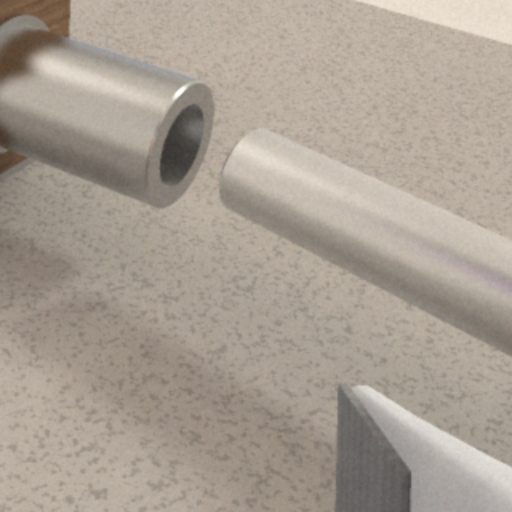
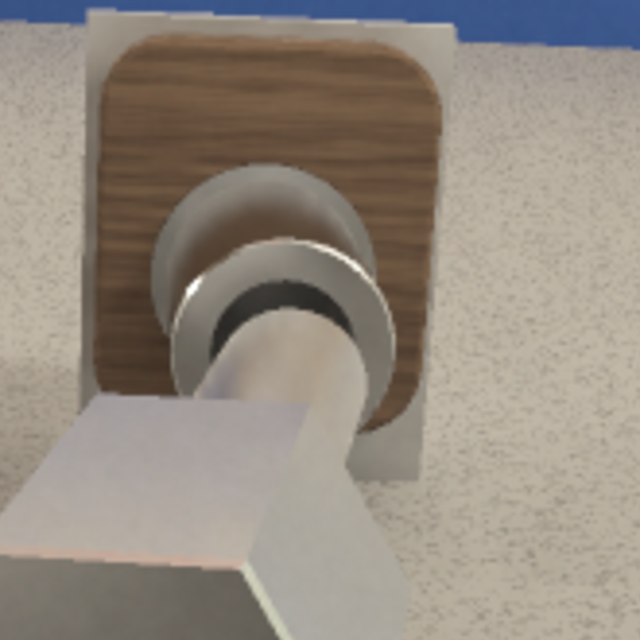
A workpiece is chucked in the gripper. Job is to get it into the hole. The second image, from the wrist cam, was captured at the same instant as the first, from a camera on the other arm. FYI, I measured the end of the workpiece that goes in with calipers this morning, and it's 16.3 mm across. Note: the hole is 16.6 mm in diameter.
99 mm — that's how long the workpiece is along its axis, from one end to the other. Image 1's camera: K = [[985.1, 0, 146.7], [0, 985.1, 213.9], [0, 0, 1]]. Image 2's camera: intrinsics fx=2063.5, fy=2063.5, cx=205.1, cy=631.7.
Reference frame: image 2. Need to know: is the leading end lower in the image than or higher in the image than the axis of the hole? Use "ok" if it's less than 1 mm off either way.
ok
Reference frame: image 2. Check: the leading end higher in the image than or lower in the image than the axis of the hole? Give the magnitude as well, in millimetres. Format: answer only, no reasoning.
0.0 mm
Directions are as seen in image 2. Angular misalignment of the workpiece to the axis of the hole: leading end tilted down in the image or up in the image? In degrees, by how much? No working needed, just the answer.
0.1° down
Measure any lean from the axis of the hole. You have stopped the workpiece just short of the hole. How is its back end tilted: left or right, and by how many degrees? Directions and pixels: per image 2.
Left, 10.5°
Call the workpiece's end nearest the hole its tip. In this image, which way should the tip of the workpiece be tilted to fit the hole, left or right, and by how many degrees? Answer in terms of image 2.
Left, 10.5 degrees
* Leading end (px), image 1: [243, 167]
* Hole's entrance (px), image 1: [182, 145]
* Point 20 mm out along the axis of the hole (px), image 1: [276, 179]
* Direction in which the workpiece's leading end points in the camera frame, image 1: [-0.74, -0.41, 0.54]
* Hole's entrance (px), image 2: [283, 352]
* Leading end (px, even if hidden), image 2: [291, 382]
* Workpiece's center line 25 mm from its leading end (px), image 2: [261, 446]
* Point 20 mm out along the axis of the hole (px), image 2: [295, 398]
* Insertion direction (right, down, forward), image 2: [-0.03, -0.37, 0.93]
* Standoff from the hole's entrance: 13.1 mm
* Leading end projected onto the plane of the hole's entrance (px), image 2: [283, 352]
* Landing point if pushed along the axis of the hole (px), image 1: [182, 145]
